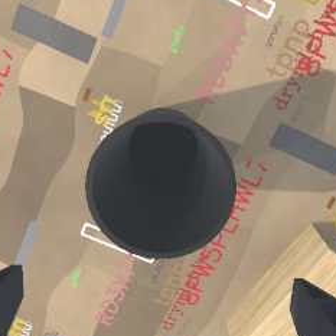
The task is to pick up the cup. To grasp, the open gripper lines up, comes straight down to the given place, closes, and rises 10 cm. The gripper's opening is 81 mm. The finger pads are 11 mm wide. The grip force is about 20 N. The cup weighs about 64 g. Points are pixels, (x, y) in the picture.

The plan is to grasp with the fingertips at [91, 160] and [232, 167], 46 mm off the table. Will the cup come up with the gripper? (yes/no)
yes
